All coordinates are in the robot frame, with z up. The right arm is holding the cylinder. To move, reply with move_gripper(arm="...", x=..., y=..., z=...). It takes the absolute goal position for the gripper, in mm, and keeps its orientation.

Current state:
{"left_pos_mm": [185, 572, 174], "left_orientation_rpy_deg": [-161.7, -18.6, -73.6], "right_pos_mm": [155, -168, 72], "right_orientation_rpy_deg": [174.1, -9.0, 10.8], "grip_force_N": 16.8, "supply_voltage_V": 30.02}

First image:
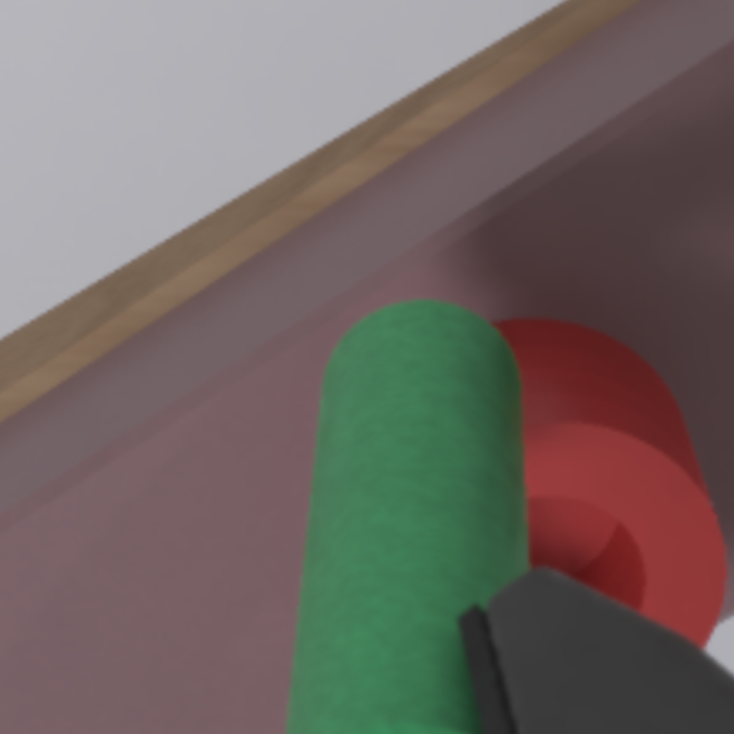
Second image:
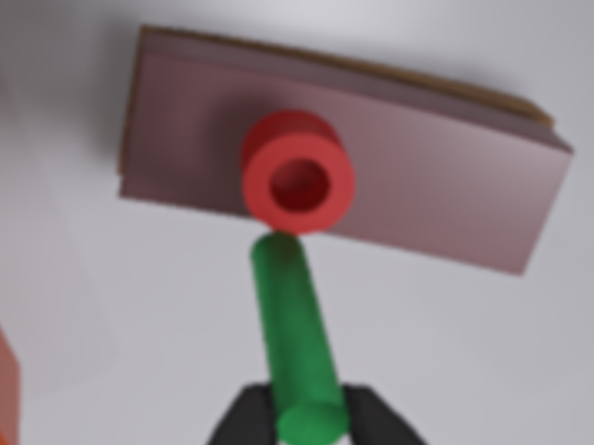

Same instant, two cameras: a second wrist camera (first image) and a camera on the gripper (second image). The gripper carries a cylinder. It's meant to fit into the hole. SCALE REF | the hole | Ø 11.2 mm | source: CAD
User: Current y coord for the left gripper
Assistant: 572 mm

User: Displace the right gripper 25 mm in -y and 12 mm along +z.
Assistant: move_gripper(arm="right", x=155, y=-193, z=84)

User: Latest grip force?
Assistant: 16.8 N
